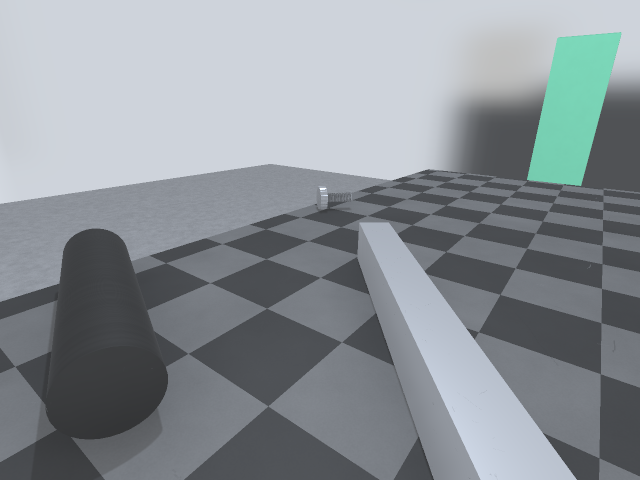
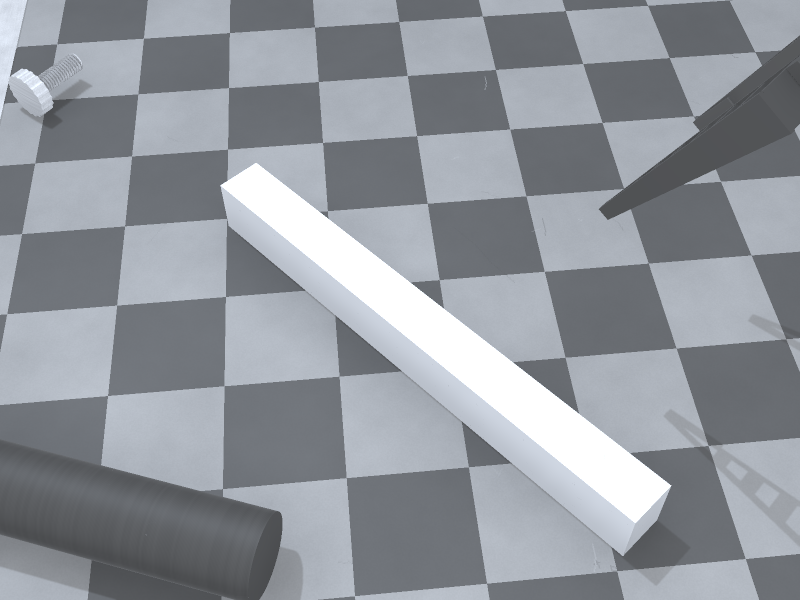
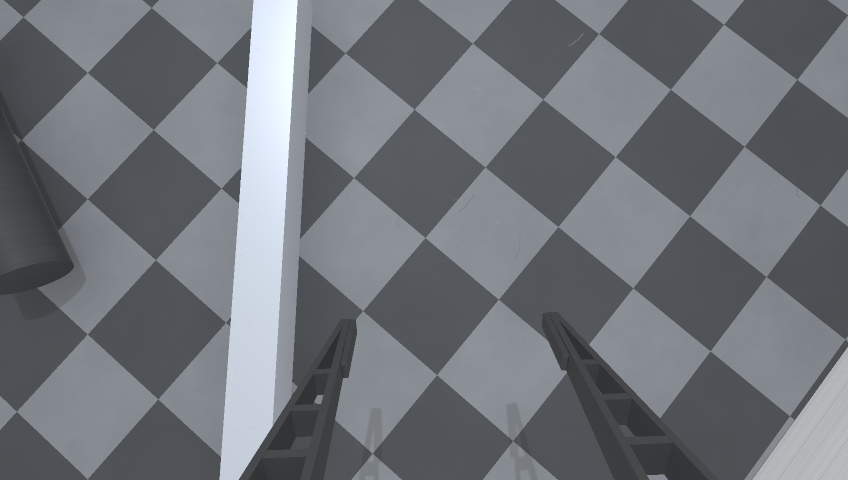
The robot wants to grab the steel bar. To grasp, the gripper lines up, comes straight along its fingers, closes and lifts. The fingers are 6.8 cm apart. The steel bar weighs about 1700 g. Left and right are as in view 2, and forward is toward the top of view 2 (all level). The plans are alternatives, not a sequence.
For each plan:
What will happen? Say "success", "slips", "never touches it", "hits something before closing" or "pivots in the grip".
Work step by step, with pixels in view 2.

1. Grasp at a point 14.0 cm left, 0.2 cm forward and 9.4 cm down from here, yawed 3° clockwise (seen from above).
Open fingertips: (300, 334) and (396, 261)
Their height above the table: 0.7 cm
Way in: clear.
The fingers overlap it by 3.0 cm from their tips.
Width at the pads: 2.4 cm
Once gripped, the pads press on it head-on.
Weight: about 1700 g
Center of mass: (419, 337)
That's more twist than the pads can resist.
Answer: pivots in the grip

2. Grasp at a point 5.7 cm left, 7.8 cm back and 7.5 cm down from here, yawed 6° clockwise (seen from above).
Open fingertips: (470, 450) and (575, 365)
Their height above the table: 2.6 cm
Way in: clear.
The fingers overlap it by 0.9 cm from their tips.
Width at the pads: 2.4 cm
Once gripped, the pads press on it head-on.
Weight: about 1700 g
Center of mass: (419, 337)
That's more twist than the pads can resist.
Answer: pivots in the grip
